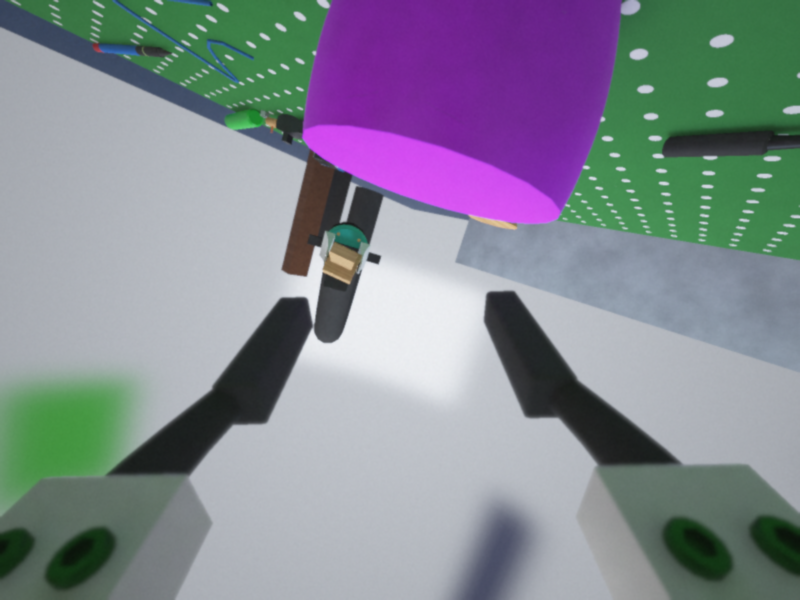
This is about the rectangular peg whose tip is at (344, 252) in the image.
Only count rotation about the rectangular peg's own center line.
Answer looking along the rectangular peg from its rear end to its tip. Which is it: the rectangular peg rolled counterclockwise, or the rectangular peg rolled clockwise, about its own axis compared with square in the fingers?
Counterclockwise
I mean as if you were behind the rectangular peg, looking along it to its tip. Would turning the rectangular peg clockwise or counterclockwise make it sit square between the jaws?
Clockwise
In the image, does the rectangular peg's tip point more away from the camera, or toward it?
Toward
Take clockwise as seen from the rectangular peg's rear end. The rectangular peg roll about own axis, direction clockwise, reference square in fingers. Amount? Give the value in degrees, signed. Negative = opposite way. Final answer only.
-10
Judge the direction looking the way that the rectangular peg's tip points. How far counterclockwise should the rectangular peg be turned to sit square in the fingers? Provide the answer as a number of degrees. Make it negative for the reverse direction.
-10
